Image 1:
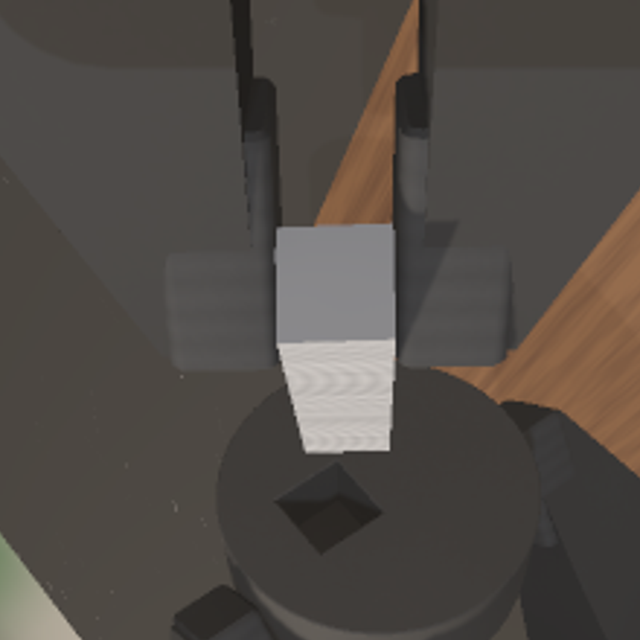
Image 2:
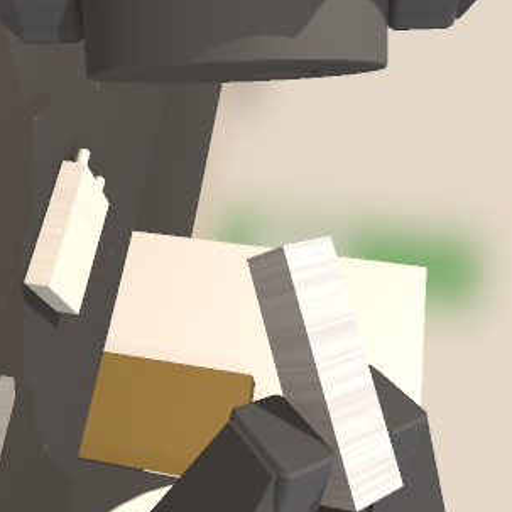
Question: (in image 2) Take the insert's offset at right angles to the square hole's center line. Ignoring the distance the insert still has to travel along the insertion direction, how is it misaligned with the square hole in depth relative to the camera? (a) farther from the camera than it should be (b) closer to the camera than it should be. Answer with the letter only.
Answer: b
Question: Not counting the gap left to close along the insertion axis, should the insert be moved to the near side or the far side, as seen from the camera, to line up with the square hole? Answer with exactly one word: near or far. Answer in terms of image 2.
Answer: far
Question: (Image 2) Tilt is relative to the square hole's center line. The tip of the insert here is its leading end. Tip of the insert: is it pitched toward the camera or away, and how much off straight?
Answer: Away, 16°
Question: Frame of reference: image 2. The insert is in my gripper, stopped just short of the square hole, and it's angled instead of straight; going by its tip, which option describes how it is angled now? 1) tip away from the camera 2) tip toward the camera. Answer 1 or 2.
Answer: 1
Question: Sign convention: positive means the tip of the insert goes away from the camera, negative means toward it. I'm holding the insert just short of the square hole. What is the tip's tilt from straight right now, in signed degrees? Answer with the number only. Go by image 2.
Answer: 16
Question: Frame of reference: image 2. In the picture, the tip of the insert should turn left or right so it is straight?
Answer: right
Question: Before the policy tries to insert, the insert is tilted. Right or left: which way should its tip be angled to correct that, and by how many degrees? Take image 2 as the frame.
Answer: Right, 15 degrees
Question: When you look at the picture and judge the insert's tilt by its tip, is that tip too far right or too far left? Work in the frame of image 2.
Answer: The tip is too far left.
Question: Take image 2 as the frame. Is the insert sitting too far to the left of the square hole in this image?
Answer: No
